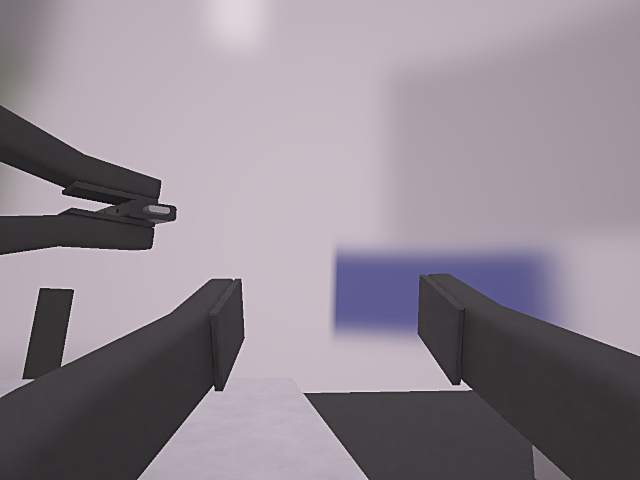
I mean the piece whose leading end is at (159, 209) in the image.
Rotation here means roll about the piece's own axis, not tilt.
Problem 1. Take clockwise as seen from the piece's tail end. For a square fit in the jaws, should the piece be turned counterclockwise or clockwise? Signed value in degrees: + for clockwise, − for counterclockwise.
-4
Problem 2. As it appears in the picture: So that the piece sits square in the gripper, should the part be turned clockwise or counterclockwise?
Clockwise
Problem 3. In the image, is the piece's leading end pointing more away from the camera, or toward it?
Toward
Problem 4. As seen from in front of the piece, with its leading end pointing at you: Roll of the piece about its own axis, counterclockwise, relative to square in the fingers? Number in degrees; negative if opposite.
4
